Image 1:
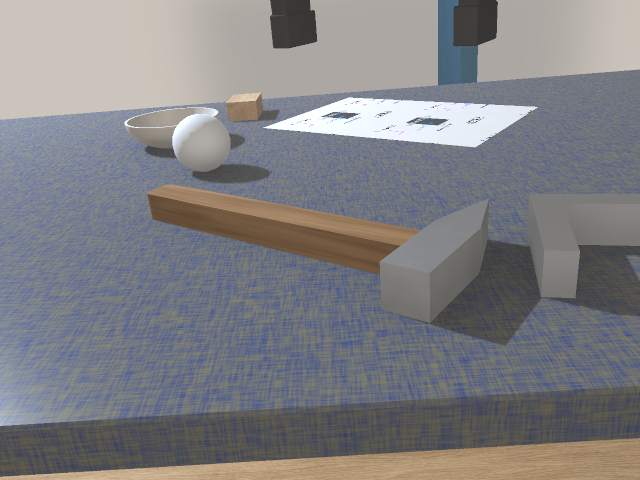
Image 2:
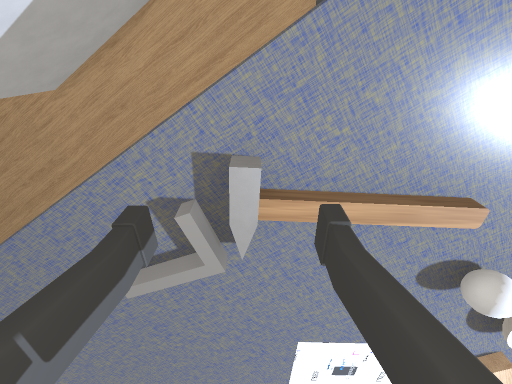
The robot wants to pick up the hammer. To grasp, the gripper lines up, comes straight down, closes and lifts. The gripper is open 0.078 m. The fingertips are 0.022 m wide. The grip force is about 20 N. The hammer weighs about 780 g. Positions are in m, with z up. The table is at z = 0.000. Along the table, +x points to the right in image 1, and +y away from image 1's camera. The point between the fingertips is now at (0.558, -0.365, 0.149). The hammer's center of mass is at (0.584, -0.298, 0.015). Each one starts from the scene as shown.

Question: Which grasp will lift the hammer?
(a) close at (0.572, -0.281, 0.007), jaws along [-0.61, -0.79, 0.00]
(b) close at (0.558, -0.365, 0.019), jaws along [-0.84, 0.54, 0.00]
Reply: (a)
